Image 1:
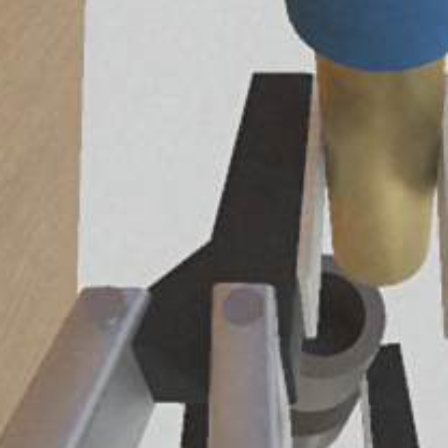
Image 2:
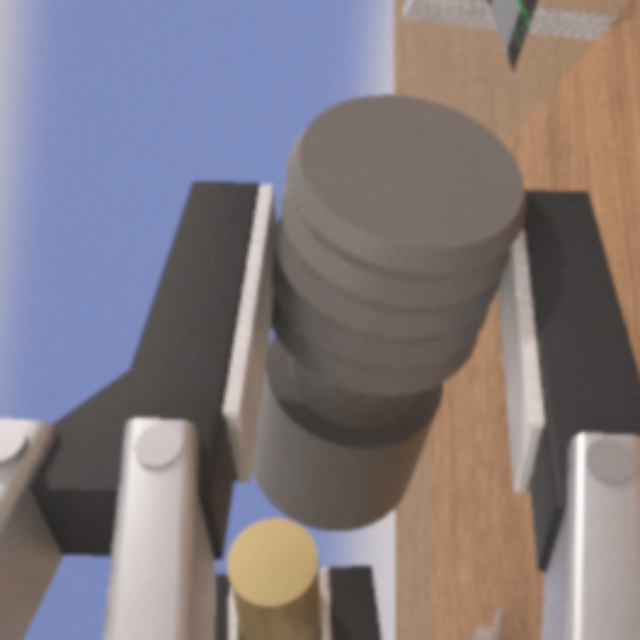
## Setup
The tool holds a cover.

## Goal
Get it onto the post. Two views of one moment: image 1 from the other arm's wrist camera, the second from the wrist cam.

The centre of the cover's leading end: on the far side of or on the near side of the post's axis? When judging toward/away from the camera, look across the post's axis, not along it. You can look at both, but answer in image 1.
far side
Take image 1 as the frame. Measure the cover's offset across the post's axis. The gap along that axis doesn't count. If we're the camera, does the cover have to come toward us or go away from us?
toward us
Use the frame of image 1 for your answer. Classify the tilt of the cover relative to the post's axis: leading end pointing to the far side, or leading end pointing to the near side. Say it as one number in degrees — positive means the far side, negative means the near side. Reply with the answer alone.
-1.6
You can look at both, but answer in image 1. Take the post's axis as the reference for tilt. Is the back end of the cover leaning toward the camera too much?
No
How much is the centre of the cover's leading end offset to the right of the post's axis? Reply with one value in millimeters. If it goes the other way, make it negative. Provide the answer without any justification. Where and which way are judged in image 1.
-11
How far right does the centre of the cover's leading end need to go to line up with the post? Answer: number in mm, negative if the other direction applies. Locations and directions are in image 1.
11
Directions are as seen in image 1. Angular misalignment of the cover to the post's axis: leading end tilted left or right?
right
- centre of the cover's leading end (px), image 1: x=322, y=312
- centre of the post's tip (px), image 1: x=380, y=241
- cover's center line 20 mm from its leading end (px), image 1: x=311, y=346
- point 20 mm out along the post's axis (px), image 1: x=380, y=290
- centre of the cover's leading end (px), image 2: x=331, y=456
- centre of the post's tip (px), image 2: x=272, y=560
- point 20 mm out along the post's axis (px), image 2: x=265, y=504
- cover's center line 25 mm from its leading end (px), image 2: x=358, y=359
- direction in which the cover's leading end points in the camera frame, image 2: [-0.18, 0.74, 0.65]
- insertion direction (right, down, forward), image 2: [0.00, 0.74, 0.68]
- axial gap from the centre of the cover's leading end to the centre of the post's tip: 33 mm
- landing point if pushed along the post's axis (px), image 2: x=335, y=553
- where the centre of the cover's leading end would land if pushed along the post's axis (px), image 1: x=312, y=236
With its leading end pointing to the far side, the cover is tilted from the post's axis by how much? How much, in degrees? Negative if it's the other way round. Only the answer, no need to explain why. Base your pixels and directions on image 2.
-0.1
